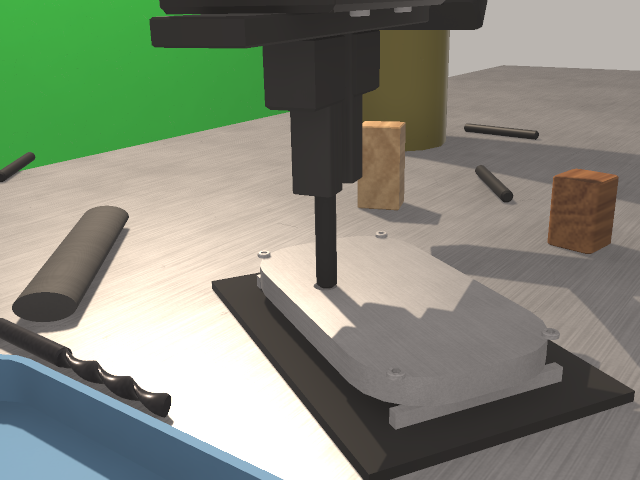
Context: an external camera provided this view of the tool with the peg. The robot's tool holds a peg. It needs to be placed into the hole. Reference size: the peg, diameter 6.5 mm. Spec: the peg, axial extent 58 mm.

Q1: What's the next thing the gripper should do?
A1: It's lined up and straight, so push it straight in.
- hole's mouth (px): (325,285)
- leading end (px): (326,285)
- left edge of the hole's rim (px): (314,285)
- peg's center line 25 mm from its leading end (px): (325,209)
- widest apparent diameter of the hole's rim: 22 px
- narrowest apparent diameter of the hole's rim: 8 px
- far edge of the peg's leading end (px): (326,283)
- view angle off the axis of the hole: 67°
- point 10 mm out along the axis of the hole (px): (324,255)
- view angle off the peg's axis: 67°
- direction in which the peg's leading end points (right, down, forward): [0.02, 0.94, 0.33]
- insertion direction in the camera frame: [0.02, 0.94, 0.33]
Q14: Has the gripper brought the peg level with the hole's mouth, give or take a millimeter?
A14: yes
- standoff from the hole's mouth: 0 mm
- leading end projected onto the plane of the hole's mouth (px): (326,286)
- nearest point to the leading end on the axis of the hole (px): (325,285)
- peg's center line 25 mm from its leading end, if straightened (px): (325,209)
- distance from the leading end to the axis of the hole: 1 mm
